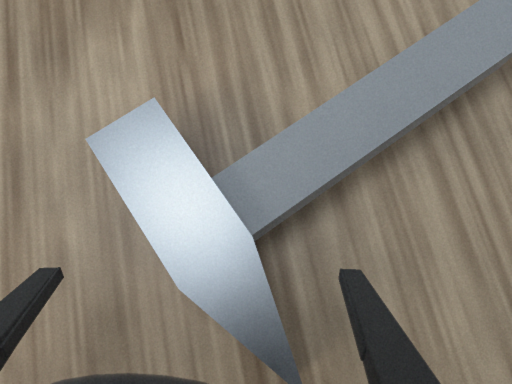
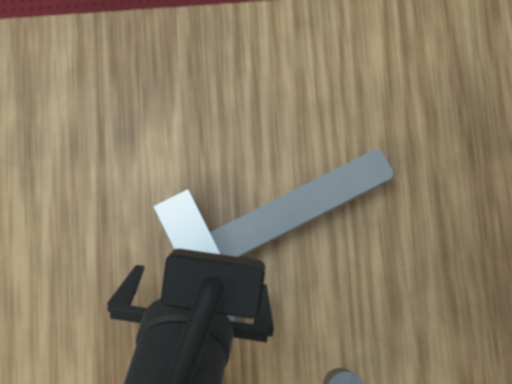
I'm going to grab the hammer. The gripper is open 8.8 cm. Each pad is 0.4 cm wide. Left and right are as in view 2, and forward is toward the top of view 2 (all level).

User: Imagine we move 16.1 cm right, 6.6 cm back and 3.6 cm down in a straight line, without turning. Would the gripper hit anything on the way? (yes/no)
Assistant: yes
